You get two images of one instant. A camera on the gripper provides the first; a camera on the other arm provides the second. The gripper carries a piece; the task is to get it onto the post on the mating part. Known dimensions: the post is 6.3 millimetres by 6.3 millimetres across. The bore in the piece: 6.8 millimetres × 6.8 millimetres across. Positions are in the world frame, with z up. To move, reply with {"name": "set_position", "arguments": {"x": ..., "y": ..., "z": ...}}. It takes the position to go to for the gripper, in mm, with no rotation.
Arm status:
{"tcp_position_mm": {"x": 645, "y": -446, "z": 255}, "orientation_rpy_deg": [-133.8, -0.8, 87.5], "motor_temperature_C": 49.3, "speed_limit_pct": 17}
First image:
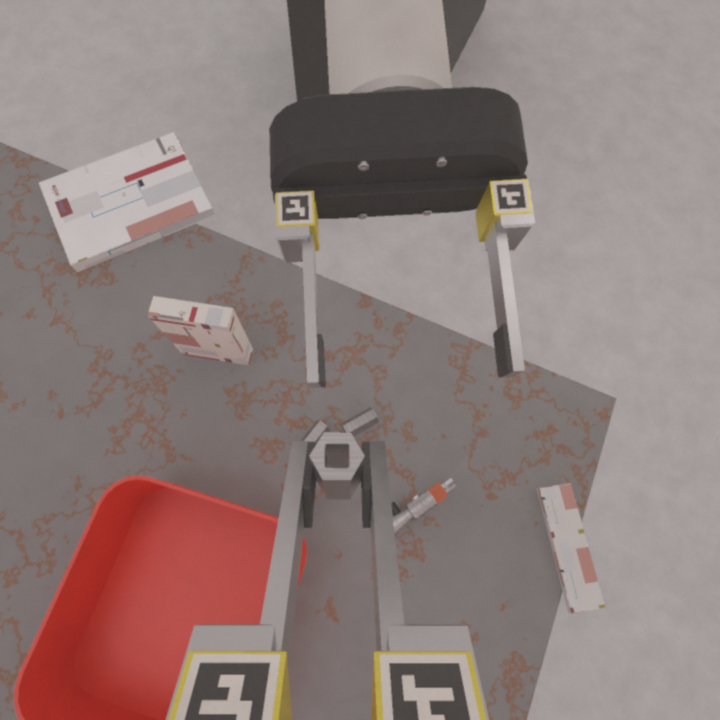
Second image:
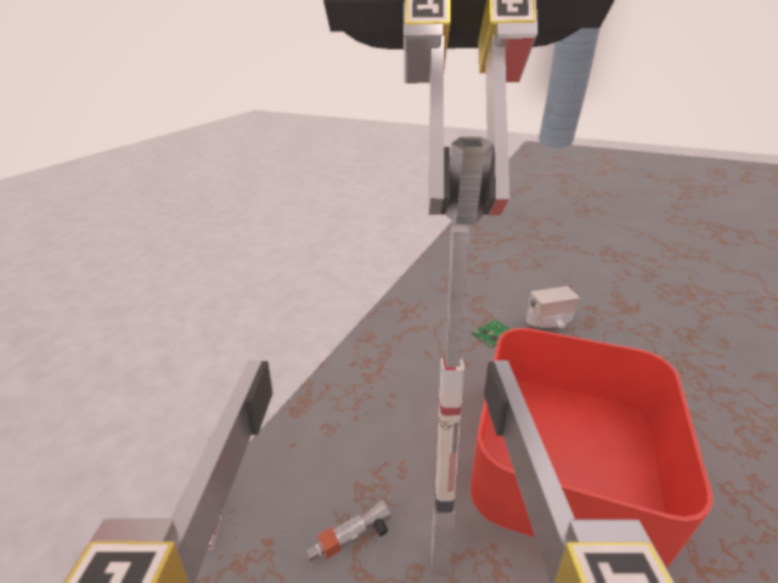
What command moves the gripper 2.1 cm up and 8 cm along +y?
{"name": "set_position", "arguments": {"x": 645, "y": -366, "z": 276}}
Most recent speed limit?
17%
